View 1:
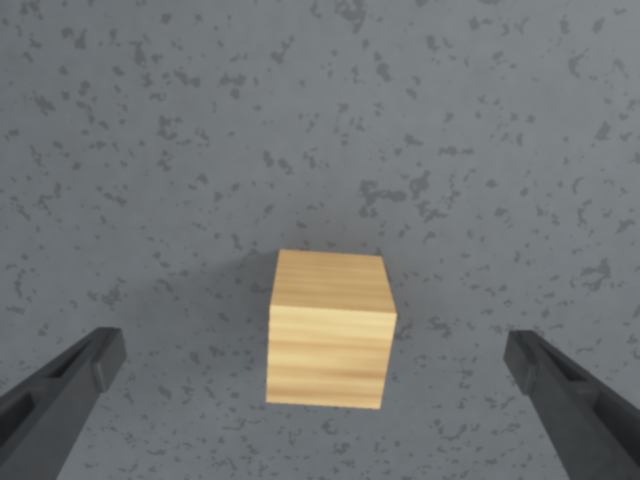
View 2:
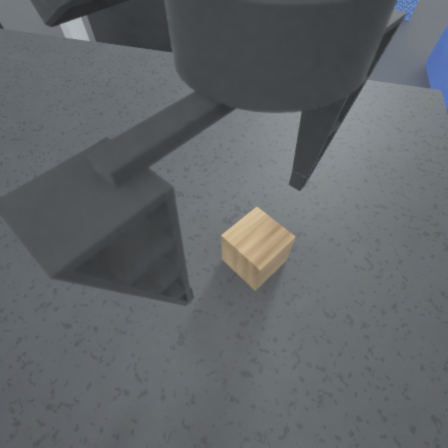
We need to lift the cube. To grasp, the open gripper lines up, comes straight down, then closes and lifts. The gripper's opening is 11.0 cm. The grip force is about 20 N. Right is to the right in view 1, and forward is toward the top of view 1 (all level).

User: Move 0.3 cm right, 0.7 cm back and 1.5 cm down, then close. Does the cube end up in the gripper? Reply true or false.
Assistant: true

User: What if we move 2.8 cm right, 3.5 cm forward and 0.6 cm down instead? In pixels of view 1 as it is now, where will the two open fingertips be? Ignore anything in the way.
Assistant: (214, 220) and (622, 223)

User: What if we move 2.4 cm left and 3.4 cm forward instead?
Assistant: (8, 235) and (434, 239)

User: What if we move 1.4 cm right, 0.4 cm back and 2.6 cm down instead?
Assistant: (196, 303) and (515, 305)

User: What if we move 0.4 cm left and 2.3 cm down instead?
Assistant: (139, 298) and (467, 301)

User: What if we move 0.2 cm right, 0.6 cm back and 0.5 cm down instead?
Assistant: (140, 346) and (501, 348)
